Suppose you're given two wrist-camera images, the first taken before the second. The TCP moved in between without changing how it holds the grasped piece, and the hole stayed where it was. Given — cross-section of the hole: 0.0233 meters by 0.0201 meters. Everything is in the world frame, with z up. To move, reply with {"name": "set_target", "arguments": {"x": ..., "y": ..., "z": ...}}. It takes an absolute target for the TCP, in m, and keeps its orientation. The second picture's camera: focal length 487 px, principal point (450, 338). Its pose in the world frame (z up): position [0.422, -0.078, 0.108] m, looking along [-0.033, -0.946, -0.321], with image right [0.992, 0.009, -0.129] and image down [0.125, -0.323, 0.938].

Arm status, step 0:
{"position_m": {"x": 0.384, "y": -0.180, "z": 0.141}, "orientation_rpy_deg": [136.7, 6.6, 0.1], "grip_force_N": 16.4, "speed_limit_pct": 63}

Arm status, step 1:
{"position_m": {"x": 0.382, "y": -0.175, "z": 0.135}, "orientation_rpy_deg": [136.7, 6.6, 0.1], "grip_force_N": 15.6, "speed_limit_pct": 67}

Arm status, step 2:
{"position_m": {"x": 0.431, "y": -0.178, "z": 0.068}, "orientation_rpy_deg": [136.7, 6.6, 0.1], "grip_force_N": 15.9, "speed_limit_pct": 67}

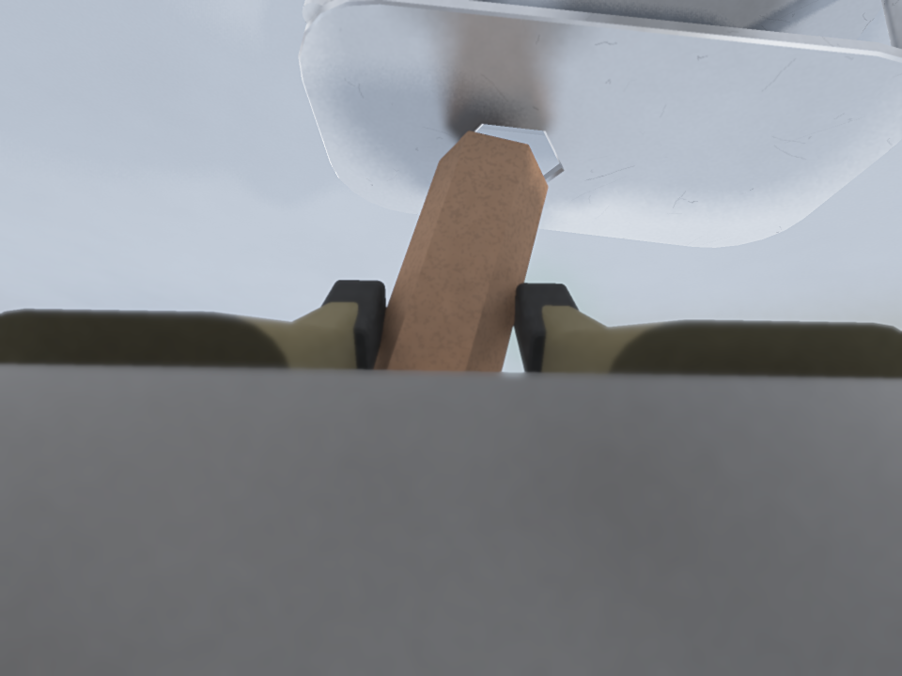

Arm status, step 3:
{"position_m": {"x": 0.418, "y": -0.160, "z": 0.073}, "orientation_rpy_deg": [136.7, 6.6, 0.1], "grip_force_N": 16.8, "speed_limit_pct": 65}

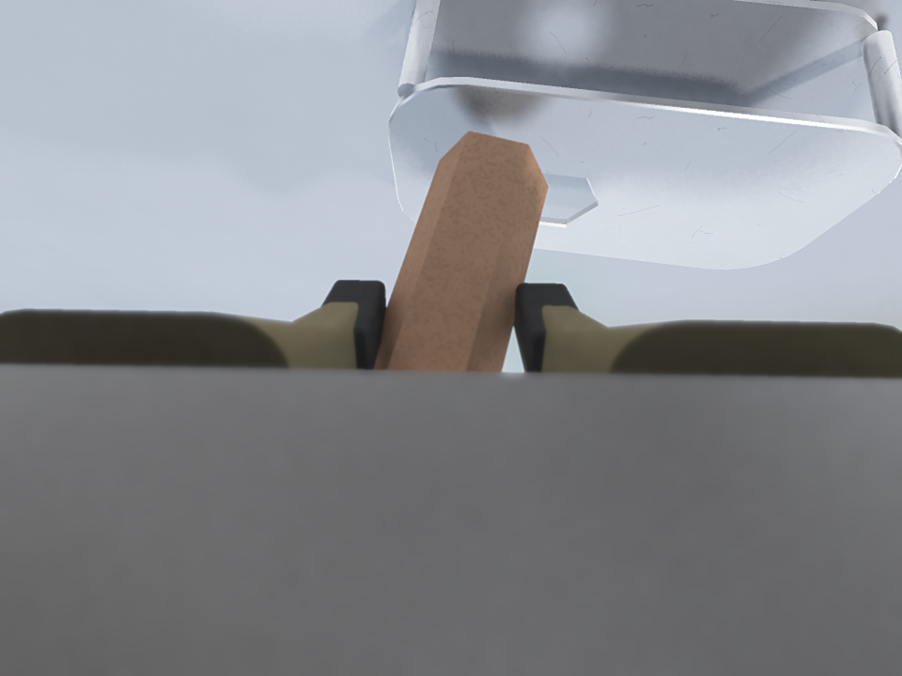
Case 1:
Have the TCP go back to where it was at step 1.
{"name": "set_target", "arguments": {"x": 0.382, "y": -0.175, "z": 0.135}}

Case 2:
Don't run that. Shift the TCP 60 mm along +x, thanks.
{"name": "set_target", "arguments": {"x": 0.478, "y": -0.160, "z": 0.073}}
